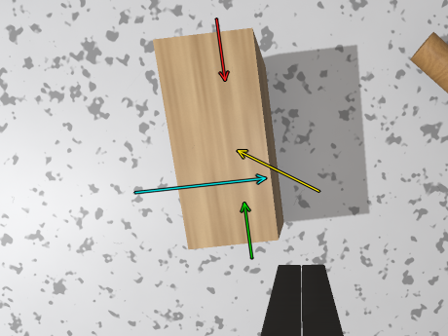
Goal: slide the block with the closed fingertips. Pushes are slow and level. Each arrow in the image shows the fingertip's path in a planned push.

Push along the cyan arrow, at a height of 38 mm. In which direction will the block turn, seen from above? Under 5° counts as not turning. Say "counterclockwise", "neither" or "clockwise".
counterclockwise

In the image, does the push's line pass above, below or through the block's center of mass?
Below it

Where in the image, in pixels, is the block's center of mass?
[230, 148]

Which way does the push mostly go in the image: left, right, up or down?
right

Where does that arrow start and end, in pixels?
From [135, 192] to [265, 178]
